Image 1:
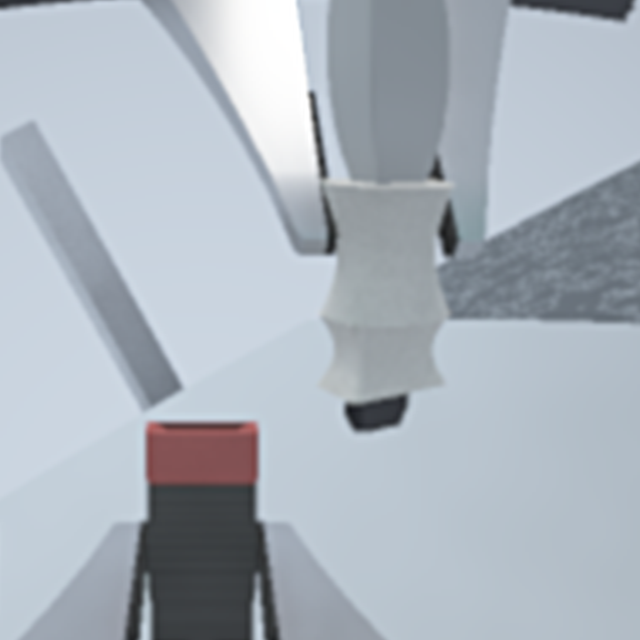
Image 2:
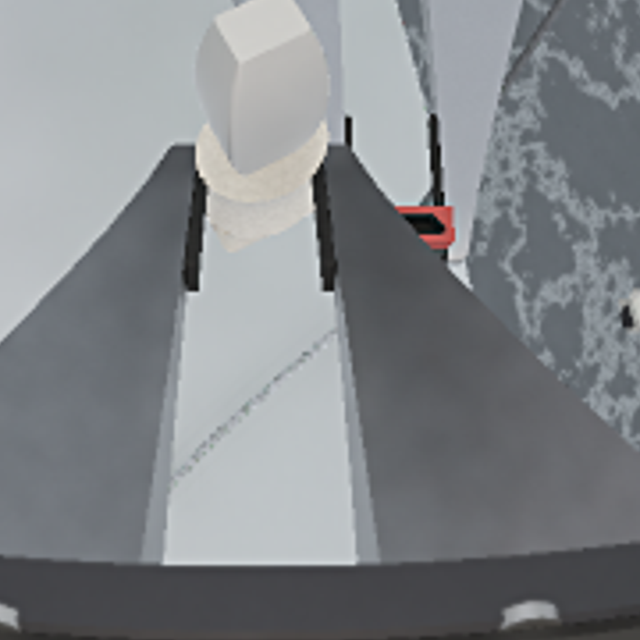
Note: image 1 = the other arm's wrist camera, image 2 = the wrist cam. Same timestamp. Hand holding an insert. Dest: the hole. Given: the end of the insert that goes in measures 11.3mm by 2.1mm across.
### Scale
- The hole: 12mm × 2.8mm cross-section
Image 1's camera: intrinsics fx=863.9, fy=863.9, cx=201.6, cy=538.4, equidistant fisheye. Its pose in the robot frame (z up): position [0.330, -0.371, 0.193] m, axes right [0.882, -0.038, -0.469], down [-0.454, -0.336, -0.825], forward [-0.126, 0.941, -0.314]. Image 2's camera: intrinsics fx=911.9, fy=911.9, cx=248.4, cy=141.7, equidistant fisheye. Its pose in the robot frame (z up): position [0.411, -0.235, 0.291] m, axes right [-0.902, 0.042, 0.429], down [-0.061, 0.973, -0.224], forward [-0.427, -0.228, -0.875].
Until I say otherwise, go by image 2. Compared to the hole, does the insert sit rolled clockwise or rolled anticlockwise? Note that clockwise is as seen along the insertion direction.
Anticlockwise

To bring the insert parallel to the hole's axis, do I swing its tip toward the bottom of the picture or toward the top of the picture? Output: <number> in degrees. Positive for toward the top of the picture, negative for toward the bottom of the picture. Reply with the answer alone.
4.5

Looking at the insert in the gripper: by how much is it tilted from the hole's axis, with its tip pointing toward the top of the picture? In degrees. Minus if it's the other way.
-4.5

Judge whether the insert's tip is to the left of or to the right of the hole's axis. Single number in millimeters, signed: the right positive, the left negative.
-24

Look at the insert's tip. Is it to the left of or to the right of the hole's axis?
Left

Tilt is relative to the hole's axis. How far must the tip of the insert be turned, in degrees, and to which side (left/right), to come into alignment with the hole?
1.9 degrees, right

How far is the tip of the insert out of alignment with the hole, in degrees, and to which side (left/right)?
1.9 degrees, left
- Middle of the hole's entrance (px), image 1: (202, 426)
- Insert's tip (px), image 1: (380, 427)
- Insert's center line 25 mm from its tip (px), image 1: (387, 246)
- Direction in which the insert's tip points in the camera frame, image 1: [0.03, 0.88, 0.47]
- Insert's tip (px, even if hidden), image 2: (261, 218)
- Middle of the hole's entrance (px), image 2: (408, 224)
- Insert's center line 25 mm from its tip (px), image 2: (261, 166)
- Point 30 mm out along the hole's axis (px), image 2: (436, 178)
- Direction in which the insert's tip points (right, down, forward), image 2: [0.01, 0.37, 0.93]
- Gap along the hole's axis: 0 mm
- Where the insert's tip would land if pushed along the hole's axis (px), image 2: (261, 219)
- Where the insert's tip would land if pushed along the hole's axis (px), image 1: (380, 430)
